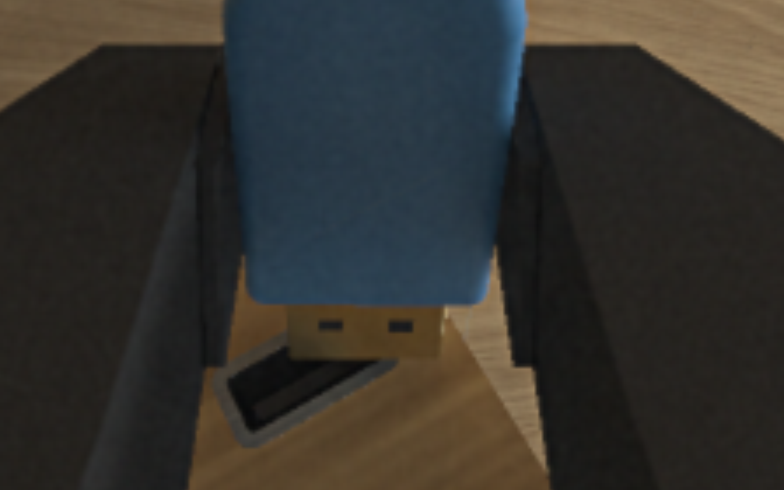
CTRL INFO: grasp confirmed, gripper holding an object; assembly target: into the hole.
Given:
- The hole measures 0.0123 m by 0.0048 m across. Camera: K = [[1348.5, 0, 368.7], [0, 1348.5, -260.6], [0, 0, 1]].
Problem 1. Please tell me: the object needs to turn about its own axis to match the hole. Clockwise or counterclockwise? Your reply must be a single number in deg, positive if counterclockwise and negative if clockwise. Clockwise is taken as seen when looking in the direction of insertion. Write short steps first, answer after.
Across its tip, its midline runs from [289, 331] to [440, 332]
Matched to the hole, that would run from [297, 369] to [429, 296]
So it's rolled about 30° clockwise
Final answer: 30

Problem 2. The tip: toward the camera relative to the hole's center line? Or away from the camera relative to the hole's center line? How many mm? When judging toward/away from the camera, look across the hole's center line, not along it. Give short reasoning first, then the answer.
Tip at [364, 332], hole at [306, 367]
Gap along the axis ≈ 2.2 mm
Pushed straight in, it lands at [365, 344]
Its miss has a component of 20.2 px away from the camera
Scale that way ≈ 12.66 px/mm
Offset = 20.2 / 12.66 = 1.6 mm
Final answer: Away, 1.6 mm

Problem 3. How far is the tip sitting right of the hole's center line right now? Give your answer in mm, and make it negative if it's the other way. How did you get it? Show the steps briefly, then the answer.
Tip at [364, 332], hole at [306, 367]
Gap along the axis ≈ 2.2 mm
Pushed straight in, it lands at [365, 344]
Its miss has a component of 59.1 px right
Scale that way ≈ 12.5 px/mm
Offset = 59.1 / 12.5 = 4.7 mm
Final answer: 4.7

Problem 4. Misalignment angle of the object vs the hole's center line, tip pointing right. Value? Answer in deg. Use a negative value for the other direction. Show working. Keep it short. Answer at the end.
Tip at [364, 332]
30 mm back along its center line: [370, 112]
If it were straight, that would be at [363, 129]
The difference has a component of 8.0 px right
At about 15.44 px/mm, that's 8.0 / 15.44 = 0.5 mm
Its rear end leans asin(0.5 / 30) = 1° that way, so its tip points left
Final answer: -1

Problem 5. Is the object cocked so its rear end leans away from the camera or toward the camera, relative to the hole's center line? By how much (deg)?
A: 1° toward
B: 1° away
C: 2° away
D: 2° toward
C

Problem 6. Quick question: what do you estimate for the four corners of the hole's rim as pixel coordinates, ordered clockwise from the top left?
[223, 380], [359, 304], [388, 355], [250, 435]

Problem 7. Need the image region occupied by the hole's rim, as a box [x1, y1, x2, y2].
[223, 304, 388, 435]

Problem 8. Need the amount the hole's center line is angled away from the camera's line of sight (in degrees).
22°

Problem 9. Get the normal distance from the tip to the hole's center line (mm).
5.0 mm
